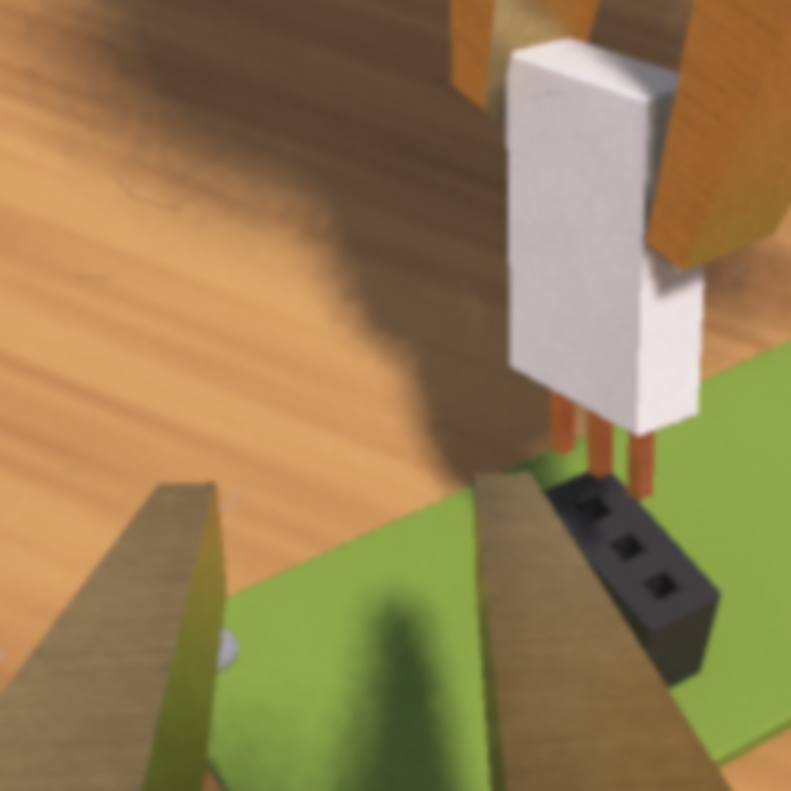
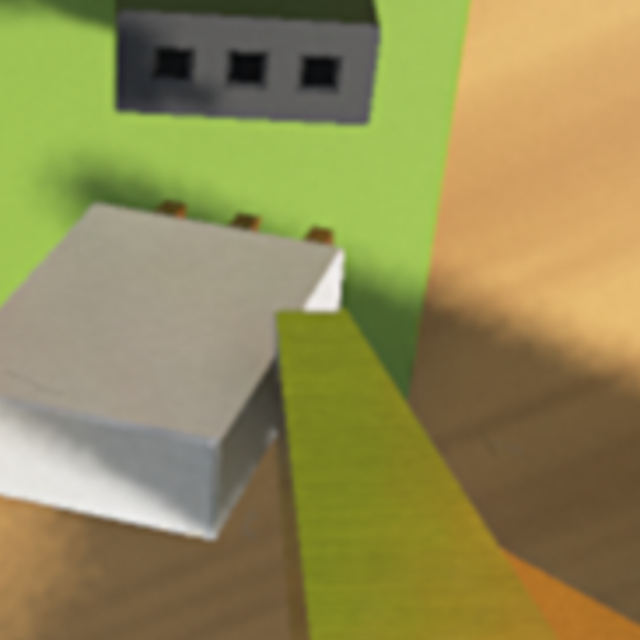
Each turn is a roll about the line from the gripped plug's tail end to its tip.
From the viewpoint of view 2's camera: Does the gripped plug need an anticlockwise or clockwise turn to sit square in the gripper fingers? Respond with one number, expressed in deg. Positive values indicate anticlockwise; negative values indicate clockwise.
4.8
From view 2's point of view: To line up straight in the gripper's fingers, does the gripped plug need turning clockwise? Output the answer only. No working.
No
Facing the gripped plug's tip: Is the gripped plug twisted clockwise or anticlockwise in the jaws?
Anticlockwise
